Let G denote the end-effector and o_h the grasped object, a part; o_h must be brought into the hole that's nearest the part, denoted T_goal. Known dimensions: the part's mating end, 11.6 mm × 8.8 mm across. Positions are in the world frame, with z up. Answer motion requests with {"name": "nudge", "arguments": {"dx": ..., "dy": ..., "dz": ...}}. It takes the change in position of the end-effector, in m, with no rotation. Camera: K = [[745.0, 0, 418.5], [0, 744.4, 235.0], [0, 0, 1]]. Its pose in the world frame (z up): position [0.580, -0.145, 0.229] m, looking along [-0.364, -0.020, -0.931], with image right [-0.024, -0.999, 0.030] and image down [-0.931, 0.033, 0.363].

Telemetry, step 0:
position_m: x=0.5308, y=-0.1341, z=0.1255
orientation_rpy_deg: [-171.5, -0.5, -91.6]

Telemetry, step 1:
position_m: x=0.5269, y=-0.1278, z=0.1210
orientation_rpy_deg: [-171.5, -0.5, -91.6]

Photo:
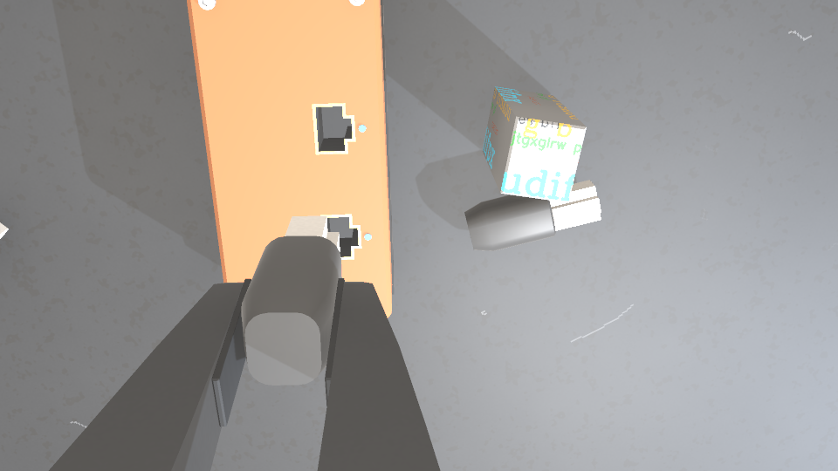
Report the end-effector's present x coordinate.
0.5269
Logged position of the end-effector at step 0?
x=0.5308, y=-0.1341, z=0.1255
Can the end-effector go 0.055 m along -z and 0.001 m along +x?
{"name": "nudge", "arguments": {"dx": 0.0010, "dy": 0.0000, "dz": -0.0550}}
